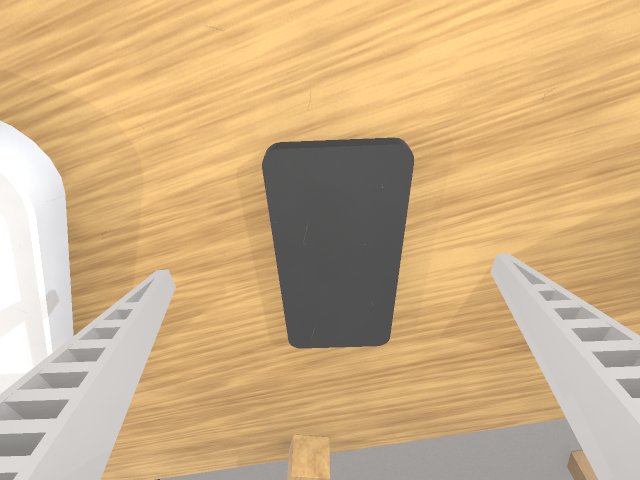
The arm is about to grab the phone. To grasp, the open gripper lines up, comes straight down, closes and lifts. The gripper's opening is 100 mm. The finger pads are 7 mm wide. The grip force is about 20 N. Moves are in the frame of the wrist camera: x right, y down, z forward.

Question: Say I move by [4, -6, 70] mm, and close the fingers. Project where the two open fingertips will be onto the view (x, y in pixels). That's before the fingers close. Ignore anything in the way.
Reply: [238, 251] and [430, 241]

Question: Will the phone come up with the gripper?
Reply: Yes
